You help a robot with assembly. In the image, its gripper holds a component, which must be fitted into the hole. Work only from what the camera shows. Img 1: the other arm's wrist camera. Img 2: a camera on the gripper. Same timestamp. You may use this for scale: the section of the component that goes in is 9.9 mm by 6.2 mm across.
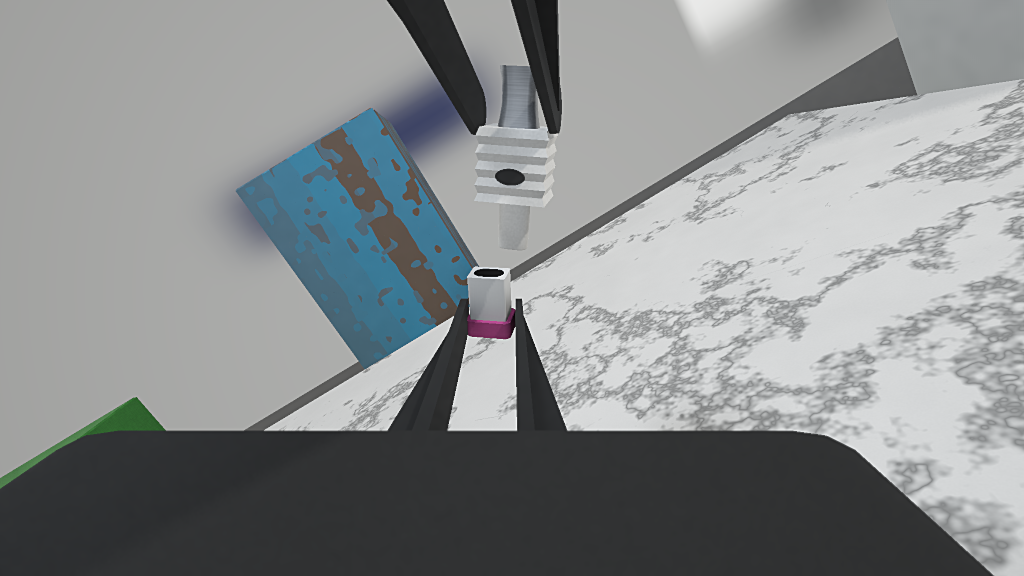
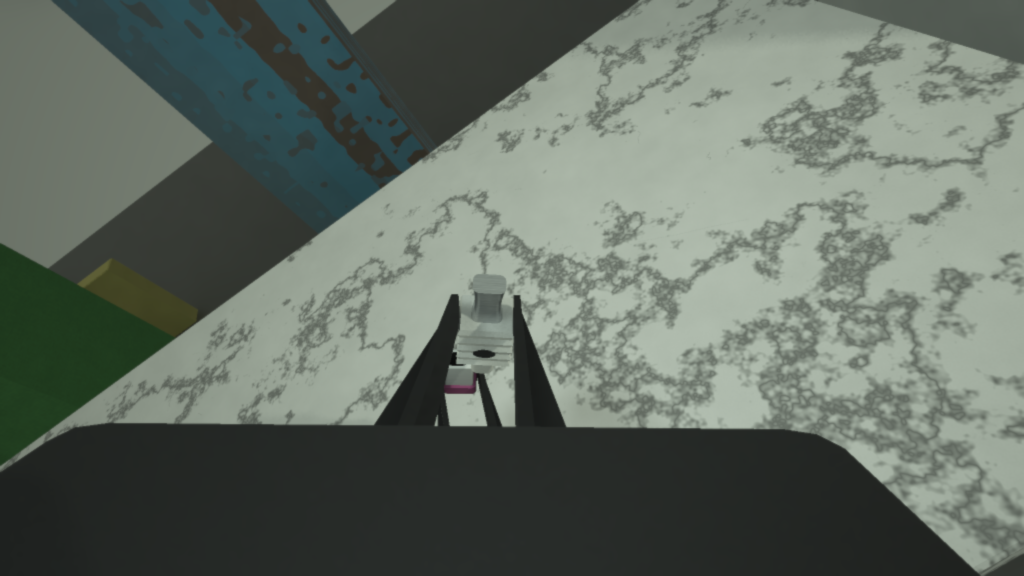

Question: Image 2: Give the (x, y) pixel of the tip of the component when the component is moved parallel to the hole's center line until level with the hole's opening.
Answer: (482, 383)
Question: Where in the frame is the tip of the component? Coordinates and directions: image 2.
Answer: (481, 367)
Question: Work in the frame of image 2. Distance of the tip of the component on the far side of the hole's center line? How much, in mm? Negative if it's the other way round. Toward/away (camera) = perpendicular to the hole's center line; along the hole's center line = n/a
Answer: -14.3
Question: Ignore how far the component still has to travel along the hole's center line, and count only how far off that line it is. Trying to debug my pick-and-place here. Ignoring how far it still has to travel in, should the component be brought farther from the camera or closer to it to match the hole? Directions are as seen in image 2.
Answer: Farther
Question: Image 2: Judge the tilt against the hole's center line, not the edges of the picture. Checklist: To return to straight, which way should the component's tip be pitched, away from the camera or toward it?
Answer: The tip should be pitched 4.5° away from the camera.
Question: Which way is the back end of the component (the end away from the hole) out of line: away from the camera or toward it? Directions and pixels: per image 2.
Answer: Away from the camera
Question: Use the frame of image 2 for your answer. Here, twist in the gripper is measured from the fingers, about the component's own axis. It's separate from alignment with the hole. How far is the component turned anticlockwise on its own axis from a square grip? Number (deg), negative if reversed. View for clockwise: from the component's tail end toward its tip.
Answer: 0.1
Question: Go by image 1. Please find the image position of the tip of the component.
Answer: (512, 247)
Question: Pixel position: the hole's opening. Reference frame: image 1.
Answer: (488, 272)
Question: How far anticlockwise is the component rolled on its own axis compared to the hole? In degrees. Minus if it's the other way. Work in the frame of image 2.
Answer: -0.8
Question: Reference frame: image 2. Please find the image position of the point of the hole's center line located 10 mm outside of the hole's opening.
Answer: (456, 348)
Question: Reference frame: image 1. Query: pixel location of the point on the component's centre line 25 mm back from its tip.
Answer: (516, 170)
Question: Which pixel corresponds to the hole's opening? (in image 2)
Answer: (457, 359)
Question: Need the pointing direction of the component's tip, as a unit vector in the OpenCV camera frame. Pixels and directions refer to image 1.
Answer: [-0.05, 0.93, 0.36]
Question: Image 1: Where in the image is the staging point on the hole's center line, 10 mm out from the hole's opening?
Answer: (487, 247)
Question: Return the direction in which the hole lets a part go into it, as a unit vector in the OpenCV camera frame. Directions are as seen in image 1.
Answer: [0.03, 0.91, 0.42]
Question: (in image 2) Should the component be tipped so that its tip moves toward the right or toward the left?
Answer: Its tip should move toward the right.
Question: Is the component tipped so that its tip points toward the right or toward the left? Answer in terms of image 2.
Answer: Its tip points toward the left.
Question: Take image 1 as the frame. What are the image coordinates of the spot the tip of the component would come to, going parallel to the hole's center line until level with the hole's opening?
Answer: (514, 289)
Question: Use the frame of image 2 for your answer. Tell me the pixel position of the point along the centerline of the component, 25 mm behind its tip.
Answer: (485, 333)
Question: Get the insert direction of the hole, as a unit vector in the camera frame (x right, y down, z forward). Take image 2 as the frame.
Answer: [-0.03, 0.61, 0.79]
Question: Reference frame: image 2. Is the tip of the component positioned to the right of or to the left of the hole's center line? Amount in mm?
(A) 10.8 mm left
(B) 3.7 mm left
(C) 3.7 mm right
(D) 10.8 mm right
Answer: D
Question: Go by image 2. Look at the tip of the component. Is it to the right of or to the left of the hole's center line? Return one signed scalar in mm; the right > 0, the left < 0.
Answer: 10.8
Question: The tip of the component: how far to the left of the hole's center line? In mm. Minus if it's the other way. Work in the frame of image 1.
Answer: -8.7
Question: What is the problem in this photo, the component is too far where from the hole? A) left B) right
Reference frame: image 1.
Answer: B
